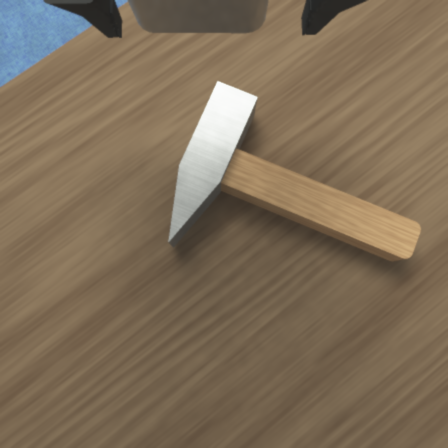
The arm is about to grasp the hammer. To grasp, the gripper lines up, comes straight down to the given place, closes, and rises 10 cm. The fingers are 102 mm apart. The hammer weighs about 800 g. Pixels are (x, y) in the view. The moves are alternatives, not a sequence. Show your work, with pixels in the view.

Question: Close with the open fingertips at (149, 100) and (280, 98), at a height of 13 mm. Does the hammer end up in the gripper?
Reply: Way in: clear.
The fingers overlap it by 19 mm from their tips.
They meet a corner or a slope.
That's too steep for friction to hold.
Answer: No.

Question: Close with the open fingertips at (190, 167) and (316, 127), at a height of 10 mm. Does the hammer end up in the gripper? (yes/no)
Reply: Way in: a finger hits the hammer at (185, 151).
Answer: no
